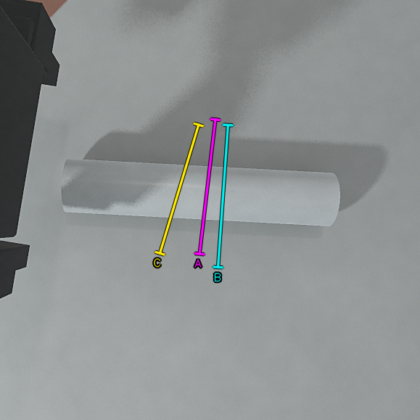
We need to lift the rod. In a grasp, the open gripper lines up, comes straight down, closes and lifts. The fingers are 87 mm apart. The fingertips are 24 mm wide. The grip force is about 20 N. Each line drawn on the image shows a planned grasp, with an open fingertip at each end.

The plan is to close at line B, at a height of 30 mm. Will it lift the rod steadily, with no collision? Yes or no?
No
